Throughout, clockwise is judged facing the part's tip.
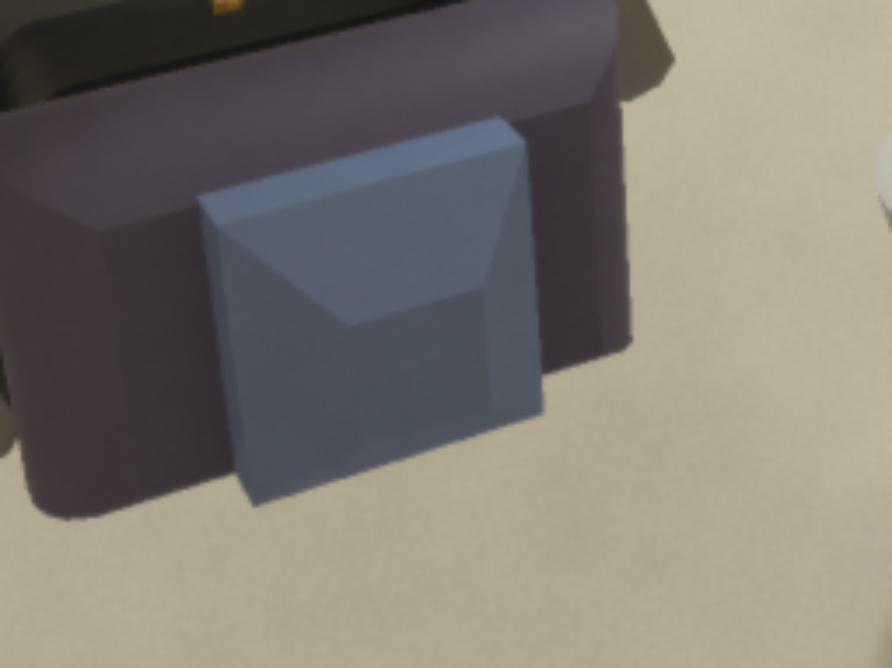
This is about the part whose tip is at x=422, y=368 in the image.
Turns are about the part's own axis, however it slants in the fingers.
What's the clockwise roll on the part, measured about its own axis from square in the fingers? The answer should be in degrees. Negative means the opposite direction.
16
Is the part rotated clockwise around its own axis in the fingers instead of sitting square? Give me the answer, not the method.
yes
